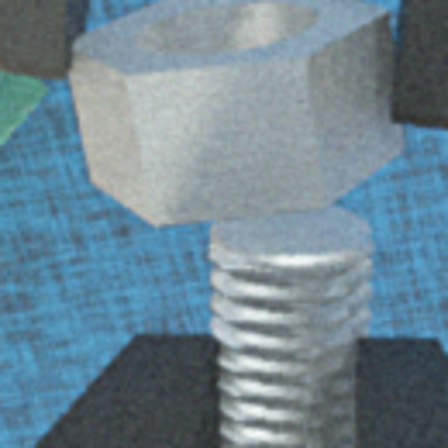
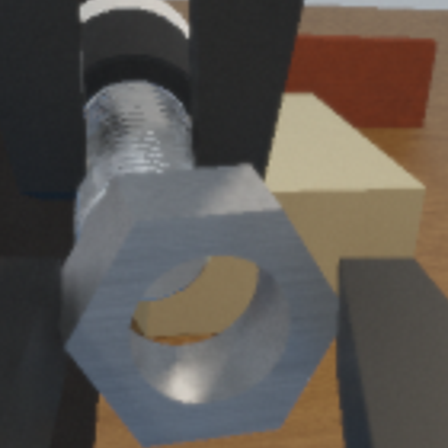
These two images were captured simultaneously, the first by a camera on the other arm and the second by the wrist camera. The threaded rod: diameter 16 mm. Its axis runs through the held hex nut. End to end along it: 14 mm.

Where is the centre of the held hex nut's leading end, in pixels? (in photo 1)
x=249, y=168

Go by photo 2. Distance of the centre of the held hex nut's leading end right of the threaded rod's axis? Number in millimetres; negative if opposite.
+4

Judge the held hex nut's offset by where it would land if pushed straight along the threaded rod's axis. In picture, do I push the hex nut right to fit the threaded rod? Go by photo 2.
No

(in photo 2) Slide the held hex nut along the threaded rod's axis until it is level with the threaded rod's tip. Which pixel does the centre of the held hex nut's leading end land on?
x=182, y=259

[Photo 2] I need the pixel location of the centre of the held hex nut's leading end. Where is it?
x=184, y=277

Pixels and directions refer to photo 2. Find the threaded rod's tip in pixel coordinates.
x=145, y=241

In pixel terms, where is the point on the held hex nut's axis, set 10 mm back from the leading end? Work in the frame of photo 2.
x=203, y=315

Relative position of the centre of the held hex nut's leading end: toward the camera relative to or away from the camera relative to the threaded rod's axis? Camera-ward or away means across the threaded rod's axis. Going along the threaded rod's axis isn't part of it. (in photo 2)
Away

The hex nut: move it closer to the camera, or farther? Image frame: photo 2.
Closer

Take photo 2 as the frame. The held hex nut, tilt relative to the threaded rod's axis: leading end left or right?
Left

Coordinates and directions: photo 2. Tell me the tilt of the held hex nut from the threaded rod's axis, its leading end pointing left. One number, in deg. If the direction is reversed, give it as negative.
+8

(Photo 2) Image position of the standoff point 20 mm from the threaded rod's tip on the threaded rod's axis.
x=153, y=320

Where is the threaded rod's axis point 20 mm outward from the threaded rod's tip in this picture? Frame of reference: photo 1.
x=291, y=17

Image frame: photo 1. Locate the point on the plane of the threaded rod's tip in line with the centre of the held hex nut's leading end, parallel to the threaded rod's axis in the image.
x=249, y=217

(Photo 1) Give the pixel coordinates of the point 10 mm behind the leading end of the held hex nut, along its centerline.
x=232, y=65

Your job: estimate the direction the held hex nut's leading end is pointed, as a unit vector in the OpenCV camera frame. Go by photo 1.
[0.09, 0.89, 0.45]

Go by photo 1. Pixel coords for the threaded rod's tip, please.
x=291, y=227

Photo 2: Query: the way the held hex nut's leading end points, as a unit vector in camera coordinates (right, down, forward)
[-0.33, -0.39, 0.86]
